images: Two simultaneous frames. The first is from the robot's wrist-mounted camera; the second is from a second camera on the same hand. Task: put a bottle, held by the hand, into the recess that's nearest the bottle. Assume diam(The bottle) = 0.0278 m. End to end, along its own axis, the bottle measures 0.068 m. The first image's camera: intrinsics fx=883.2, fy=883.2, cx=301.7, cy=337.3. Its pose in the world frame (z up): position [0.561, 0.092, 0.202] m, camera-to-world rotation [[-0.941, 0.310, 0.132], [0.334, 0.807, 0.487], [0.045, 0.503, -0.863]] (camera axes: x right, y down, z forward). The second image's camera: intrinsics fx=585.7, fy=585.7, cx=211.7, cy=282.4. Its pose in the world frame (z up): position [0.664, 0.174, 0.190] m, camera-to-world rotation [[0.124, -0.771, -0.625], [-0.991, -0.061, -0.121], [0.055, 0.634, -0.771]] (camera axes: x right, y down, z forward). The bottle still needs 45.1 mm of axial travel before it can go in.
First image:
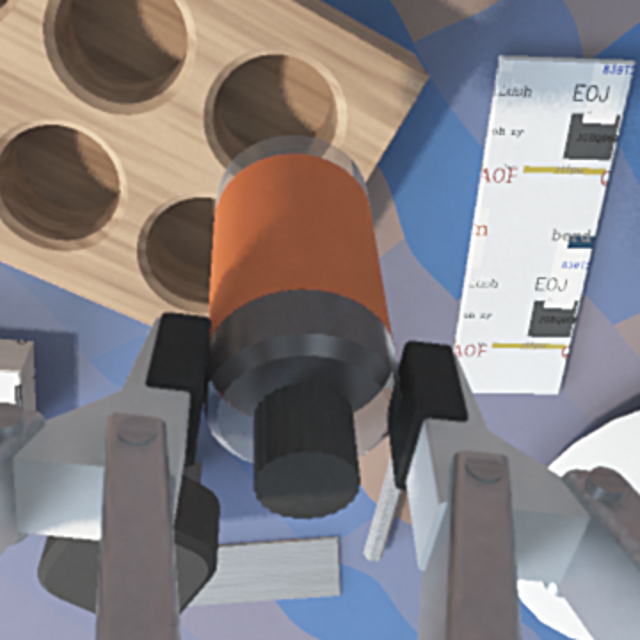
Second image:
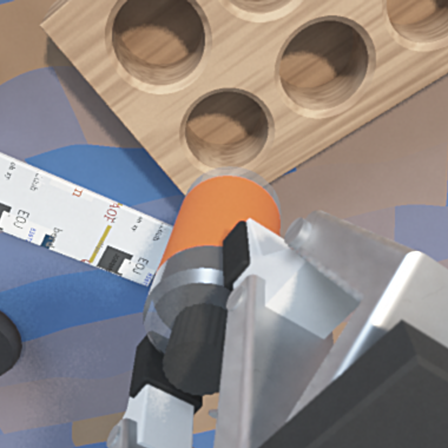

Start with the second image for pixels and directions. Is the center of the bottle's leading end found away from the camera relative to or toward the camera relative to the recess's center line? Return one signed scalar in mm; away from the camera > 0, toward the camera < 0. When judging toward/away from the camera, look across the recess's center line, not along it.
1.2
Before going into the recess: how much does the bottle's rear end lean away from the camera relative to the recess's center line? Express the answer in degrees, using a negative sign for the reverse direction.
-7
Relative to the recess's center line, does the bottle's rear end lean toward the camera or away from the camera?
Toward
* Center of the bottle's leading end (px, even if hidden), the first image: (291, 196)
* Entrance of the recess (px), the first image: (275, 120)
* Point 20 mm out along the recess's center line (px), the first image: (277, 148)
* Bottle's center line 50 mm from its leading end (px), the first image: (301, 388)
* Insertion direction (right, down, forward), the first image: [-0.04, -0.50, 0.86]
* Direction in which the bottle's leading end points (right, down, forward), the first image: [-0.04, -0.67, 0.74]
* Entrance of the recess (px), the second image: (227, 134)
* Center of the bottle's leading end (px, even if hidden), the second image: (232, 209)
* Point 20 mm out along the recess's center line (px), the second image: (232, 162)
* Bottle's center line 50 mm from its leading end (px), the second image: (210, 313)
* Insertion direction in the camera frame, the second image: [-0.05, -0.63, 0.77]
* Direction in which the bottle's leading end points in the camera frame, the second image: [0.12, -0.55, 0.82]
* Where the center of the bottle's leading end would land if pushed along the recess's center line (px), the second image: (221, 139)
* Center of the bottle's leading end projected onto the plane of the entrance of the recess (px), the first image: (285, 125)
